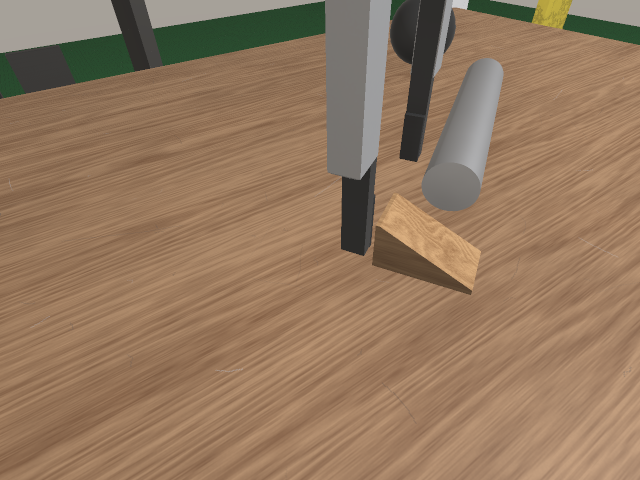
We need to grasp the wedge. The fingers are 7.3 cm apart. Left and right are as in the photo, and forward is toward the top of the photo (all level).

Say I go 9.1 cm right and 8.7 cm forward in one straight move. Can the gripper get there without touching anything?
No
